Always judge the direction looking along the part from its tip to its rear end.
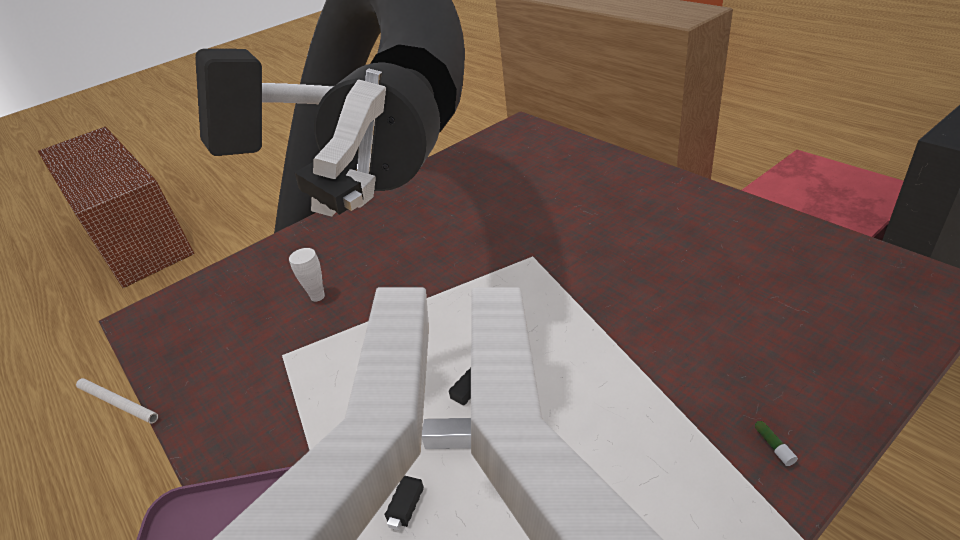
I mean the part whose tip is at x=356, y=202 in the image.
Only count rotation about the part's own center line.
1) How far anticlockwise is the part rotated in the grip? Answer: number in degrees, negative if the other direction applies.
15
